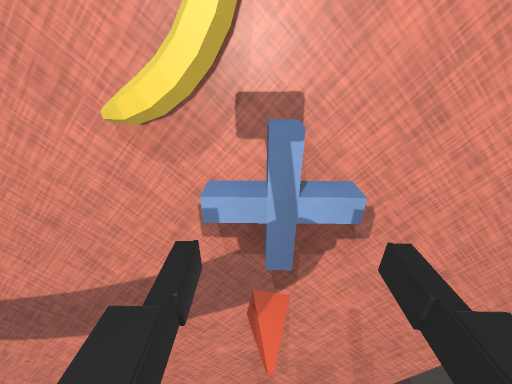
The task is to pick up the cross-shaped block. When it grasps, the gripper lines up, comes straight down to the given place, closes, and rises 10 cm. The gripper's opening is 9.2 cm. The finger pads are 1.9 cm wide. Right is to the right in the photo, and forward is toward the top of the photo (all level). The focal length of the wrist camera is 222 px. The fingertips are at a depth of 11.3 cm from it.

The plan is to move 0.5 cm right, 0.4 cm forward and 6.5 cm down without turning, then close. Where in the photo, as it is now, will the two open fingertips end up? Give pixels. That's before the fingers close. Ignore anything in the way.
[226, 190] and [347, 191]

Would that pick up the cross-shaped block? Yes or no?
No

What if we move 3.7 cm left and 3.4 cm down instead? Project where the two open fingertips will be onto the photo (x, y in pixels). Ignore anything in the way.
[156, 216] and [299, 218]

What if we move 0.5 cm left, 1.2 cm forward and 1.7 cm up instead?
[176, 260] and [396, 263]
